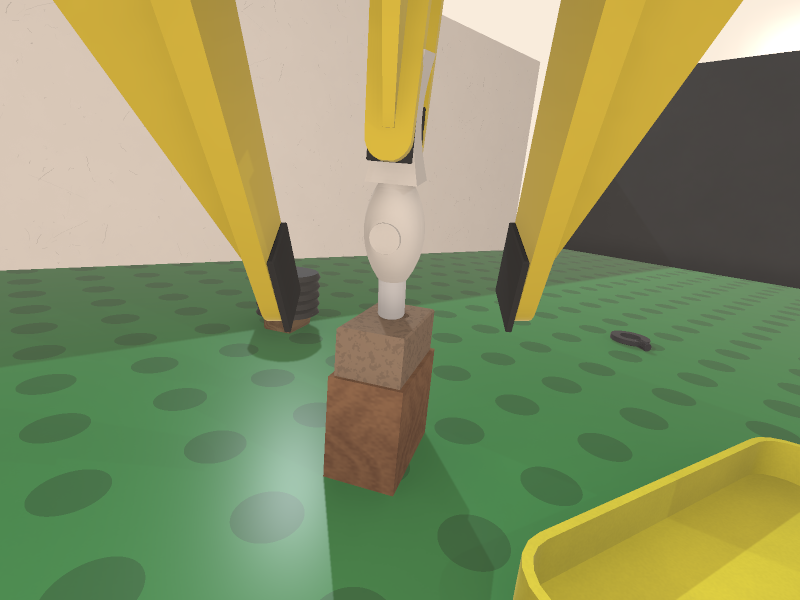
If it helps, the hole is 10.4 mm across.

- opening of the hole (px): (394, 313)
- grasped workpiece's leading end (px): (391, 313)
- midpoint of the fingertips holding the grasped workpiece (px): (394, 165)
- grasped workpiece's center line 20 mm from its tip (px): (393, 257)
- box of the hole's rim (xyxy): [379, 309, 409, 317]
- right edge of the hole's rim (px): (409, 314)
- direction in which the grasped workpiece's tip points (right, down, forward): [-0.04, 0.90, 0.44]
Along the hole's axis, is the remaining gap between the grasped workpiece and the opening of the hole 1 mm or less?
yes
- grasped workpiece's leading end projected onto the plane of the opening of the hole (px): (390, 316)
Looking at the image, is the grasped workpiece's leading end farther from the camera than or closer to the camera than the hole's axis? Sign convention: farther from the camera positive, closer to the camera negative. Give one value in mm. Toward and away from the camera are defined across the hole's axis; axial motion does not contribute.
-4
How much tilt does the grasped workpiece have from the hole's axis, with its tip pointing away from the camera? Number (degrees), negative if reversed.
11
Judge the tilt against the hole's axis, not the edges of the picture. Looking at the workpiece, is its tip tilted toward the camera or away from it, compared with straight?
away
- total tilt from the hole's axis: 11°
